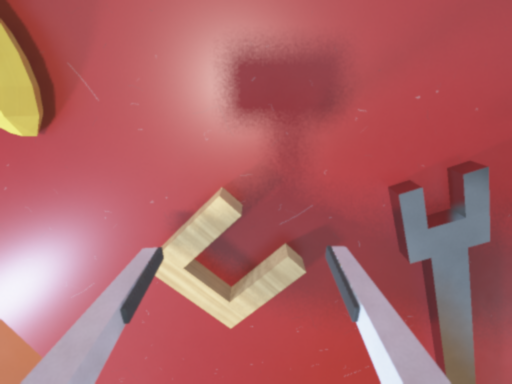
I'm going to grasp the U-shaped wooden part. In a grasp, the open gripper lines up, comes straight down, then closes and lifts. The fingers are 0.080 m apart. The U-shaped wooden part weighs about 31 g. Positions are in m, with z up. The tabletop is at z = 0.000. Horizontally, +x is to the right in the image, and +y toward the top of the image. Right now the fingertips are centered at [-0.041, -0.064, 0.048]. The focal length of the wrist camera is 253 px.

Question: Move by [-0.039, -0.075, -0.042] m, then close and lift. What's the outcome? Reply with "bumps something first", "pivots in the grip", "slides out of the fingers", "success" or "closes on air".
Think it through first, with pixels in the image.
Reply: Open fingertips: [144, 302] and [249, 301]
Their height above the table: 0.006 m
Way in: a finger hits the U-shaped wooden part at [250, 313].
Answer: bumps something first
